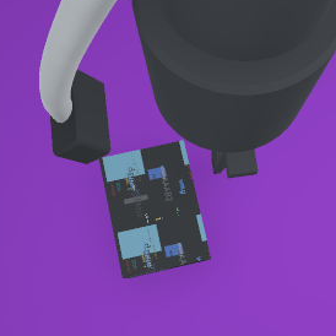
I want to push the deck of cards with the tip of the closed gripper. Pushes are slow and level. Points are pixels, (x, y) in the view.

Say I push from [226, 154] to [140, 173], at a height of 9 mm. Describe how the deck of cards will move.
It slides, and turns counterclockwise by about 35° (seen from above).
